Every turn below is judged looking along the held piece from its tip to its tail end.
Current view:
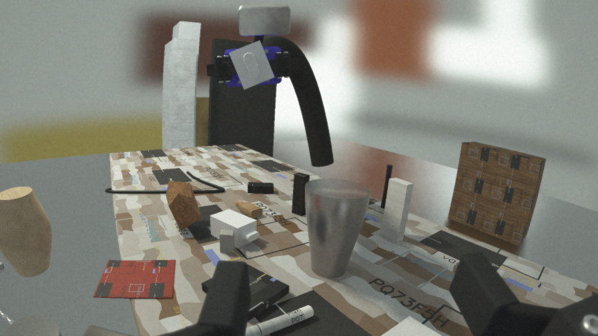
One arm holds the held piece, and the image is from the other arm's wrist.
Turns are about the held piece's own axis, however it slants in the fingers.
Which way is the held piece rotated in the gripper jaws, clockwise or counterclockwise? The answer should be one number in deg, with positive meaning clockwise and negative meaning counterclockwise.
-19

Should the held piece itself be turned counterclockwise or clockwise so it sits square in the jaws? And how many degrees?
Clockwise, 19°
